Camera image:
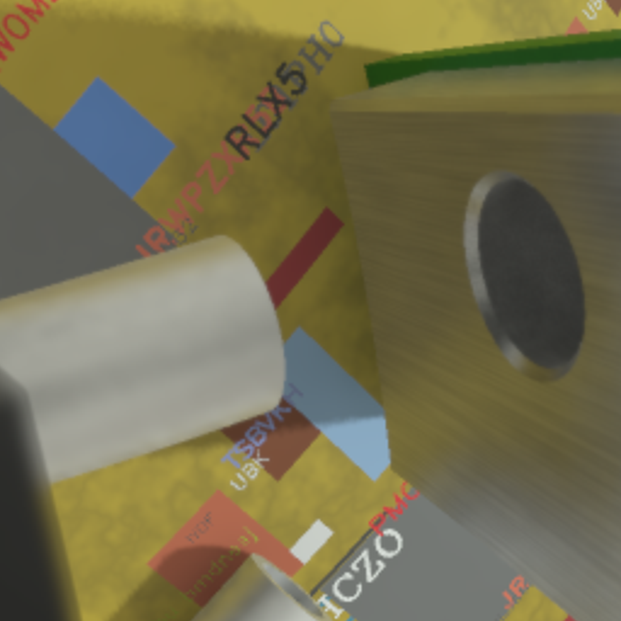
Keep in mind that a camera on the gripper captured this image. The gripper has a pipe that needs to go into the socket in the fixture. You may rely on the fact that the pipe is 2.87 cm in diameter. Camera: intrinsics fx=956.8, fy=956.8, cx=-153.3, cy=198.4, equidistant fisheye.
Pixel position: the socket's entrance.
[520, 277]
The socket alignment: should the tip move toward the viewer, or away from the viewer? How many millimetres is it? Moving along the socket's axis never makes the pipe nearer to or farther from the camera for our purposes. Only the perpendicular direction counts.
toward, 19.6 mm
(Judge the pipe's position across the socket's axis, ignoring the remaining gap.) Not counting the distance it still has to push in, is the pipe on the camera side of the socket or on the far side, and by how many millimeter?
On the far side, 19.6 mm.
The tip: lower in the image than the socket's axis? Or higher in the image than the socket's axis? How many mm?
higher, 7.3 mm
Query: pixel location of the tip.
[242, 323]
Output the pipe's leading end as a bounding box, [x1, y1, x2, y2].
[204, 235, 284, 410]
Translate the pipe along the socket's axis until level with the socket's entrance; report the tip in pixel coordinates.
[451, 253]
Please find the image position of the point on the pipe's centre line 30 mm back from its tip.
[63, 380]
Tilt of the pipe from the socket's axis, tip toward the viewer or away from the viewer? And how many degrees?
away, 6°
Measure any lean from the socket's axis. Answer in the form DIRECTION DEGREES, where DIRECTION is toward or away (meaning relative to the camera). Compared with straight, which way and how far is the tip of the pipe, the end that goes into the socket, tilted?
away 6
